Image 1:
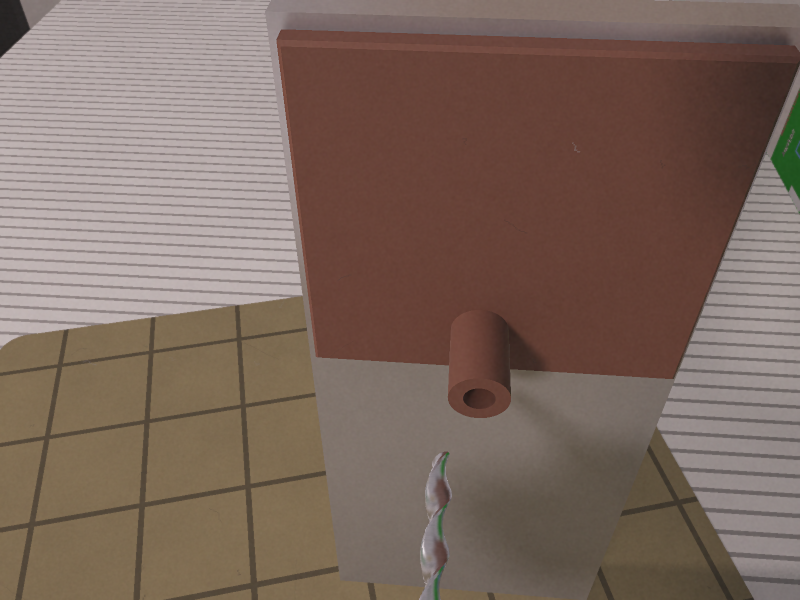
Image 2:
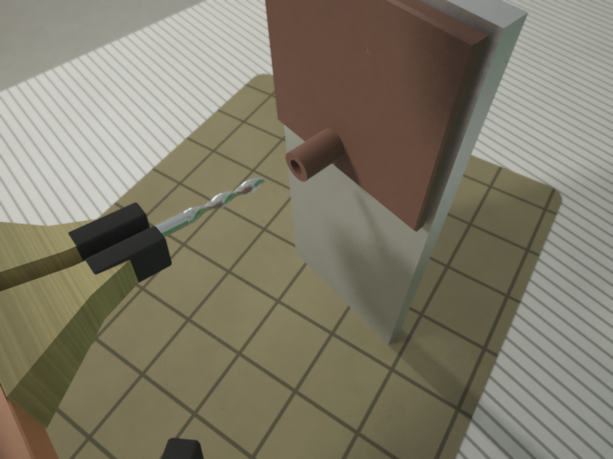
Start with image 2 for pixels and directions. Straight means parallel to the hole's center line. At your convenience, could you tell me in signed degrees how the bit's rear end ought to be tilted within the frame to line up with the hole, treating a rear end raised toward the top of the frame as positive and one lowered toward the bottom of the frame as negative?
-6°

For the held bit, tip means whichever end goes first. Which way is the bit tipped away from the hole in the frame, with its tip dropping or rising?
dropping

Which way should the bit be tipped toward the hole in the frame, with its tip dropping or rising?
rising

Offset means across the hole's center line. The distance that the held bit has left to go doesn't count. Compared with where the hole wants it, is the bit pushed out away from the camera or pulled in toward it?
Pushed out

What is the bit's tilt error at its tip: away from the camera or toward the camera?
The tip is off by 7° away from the camera.

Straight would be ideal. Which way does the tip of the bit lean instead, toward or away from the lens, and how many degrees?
Away from the lens, 7°

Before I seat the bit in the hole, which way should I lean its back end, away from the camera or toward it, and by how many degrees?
Away from the camera, by 7 degrees.

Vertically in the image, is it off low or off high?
High
